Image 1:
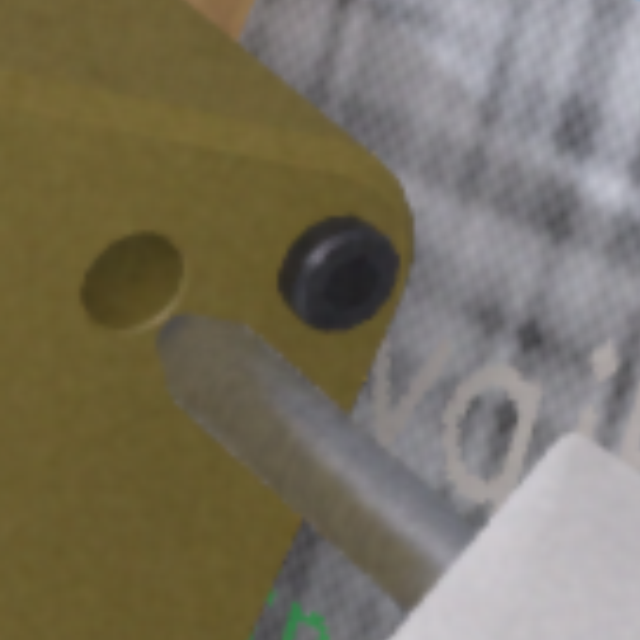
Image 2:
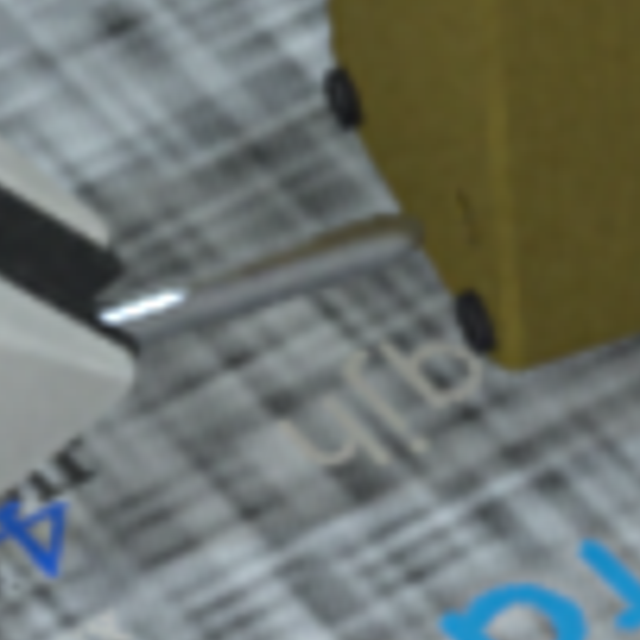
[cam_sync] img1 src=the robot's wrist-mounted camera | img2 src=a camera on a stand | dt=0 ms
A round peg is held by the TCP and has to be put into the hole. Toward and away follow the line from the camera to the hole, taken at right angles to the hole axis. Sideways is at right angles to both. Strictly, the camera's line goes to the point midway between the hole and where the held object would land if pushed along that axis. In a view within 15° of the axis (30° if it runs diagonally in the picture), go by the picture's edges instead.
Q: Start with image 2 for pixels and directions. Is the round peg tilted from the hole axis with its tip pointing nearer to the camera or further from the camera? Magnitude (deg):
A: 0°
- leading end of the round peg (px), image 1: [180, 336]
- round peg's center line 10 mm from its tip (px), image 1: [313, 455]
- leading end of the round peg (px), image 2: [420, 229]
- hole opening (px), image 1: [135, 283]
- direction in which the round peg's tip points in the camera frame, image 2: [0.90, -0.30, 0.30]
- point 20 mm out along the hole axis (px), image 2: [221, 295]
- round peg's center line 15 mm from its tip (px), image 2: [236, 287]
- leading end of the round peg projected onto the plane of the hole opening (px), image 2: [463, 215]
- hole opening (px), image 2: [465, 218]
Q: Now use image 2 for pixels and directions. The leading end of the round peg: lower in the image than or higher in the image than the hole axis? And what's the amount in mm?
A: 0 mm
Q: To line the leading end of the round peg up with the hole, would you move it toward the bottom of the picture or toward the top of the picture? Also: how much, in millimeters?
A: 0 mm
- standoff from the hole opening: 4 mm
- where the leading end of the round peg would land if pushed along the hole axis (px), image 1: [135, 295]
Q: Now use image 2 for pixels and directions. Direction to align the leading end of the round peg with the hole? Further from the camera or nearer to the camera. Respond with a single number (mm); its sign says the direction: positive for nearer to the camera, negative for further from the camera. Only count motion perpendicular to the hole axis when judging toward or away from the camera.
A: 1
